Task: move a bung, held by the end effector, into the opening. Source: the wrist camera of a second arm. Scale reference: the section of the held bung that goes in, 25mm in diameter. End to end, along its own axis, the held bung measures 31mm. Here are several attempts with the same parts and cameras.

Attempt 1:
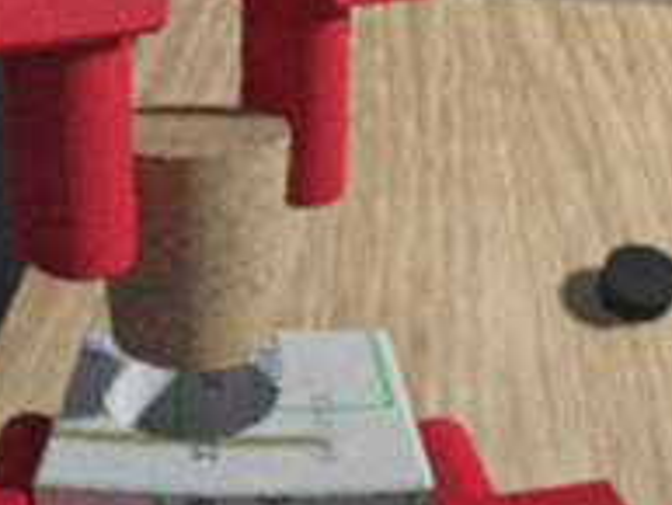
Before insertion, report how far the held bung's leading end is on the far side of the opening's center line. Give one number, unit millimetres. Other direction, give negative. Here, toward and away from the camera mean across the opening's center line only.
0.0
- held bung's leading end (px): [191, 331]
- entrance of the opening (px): [191, 391]

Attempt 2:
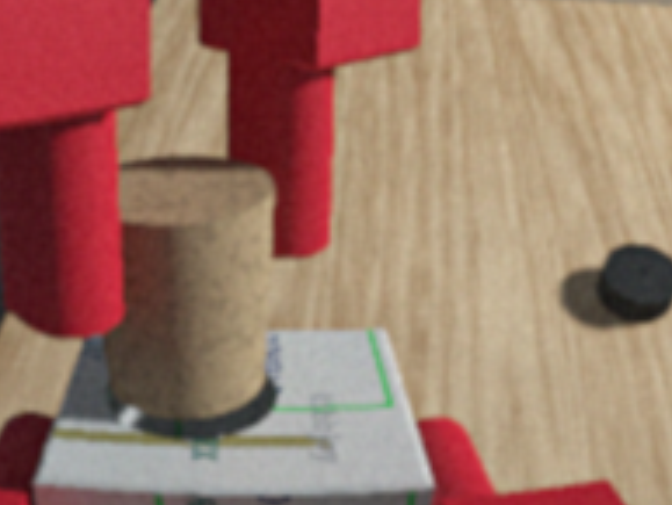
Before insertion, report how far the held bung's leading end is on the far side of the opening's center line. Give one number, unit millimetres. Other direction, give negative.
1.8
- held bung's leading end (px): [186, 374]
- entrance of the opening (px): [191, 391]

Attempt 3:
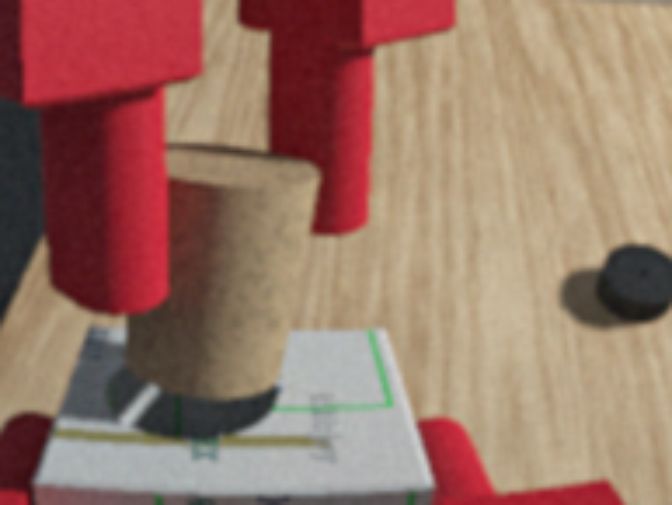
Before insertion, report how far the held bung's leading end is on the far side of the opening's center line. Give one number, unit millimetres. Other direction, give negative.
1.0
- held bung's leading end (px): [202, 362]
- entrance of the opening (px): [191, 391]

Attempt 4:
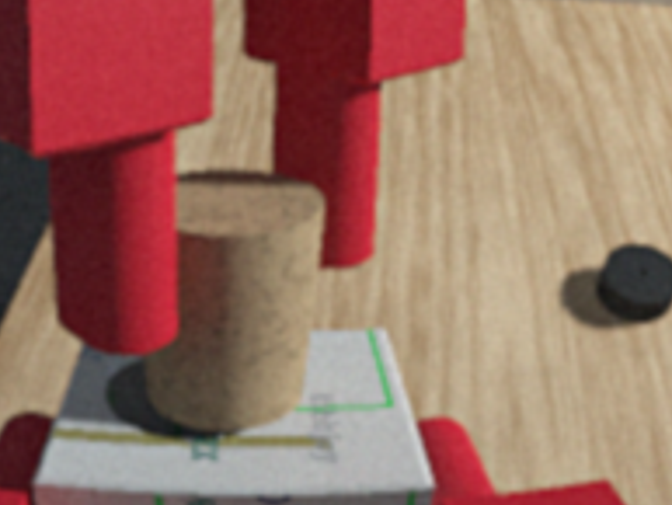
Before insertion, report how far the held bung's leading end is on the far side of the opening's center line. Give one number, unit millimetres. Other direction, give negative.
0.9
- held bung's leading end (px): [225, 388]
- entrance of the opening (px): [191, 391]

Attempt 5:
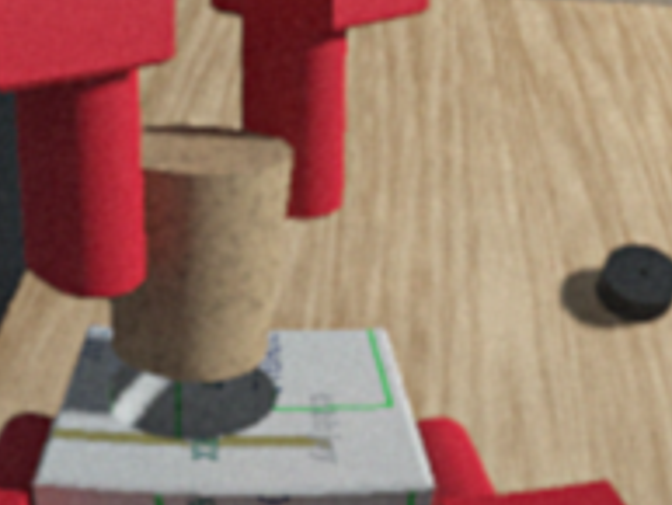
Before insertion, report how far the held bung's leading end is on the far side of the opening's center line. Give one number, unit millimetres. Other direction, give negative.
3.2
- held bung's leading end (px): [189, 343]
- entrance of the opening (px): [191, 391]

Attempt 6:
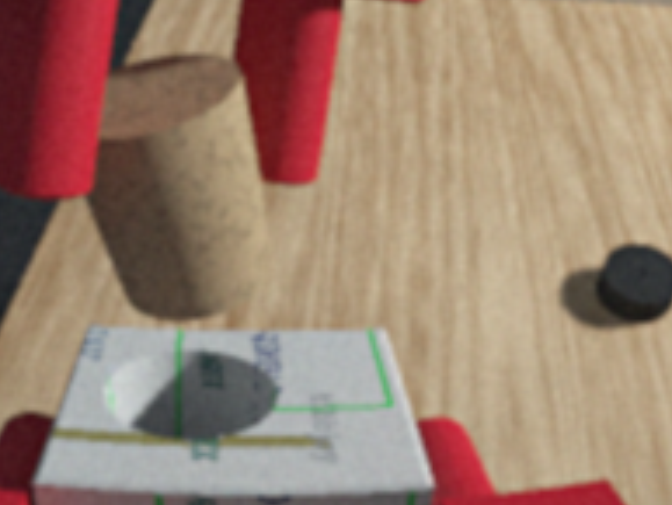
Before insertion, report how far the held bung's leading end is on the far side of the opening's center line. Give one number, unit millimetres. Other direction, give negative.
9.3
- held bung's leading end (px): [198, 273]
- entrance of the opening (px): [191, 391]
